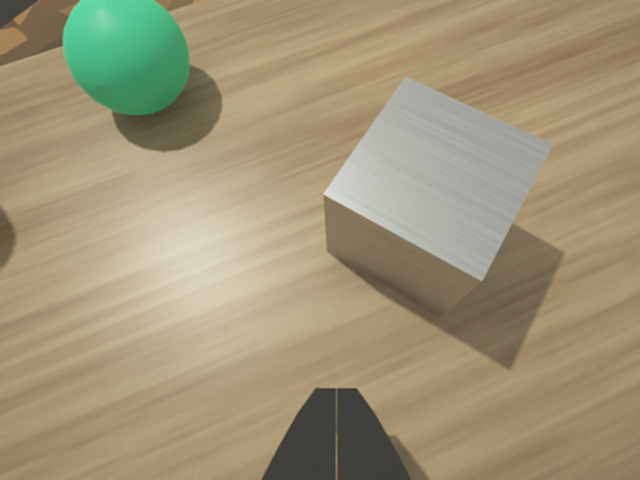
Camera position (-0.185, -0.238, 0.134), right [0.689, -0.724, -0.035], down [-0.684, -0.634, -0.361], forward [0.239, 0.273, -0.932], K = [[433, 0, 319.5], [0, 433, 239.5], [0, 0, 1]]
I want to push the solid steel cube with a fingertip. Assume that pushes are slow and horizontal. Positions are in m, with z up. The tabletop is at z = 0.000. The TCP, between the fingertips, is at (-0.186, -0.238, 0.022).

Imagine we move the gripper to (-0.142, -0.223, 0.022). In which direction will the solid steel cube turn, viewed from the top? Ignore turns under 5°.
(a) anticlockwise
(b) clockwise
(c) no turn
c
